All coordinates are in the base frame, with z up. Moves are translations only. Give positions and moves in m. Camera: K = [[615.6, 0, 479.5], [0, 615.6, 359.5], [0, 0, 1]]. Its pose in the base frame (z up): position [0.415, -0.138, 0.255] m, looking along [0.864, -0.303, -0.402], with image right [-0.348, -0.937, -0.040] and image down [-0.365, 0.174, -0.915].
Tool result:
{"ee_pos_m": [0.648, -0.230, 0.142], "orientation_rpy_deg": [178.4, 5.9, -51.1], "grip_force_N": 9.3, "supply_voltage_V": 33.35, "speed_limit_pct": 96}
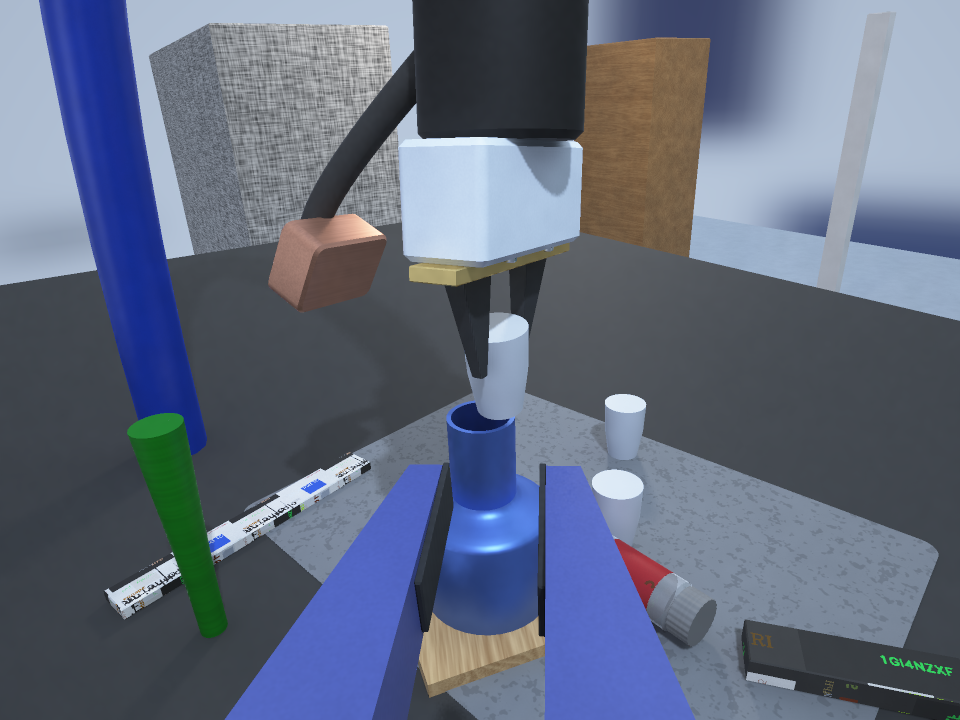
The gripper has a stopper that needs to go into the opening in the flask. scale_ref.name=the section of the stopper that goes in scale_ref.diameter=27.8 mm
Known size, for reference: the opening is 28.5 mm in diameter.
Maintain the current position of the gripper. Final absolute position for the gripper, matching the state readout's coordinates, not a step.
[0.648, -0.230, 0.142]
